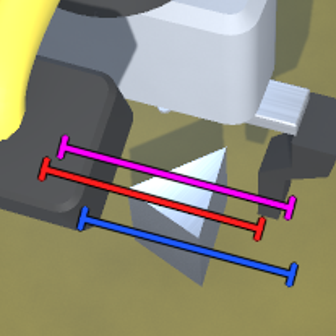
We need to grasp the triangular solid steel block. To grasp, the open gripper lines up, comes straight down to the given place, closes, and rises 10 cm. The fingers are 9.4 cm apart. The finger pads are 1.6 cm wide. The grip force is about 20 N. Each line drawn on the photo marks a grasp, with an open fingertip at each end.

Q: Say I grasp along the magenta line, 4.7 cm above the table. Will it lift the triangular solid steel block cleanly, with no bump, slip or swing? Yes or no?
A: No
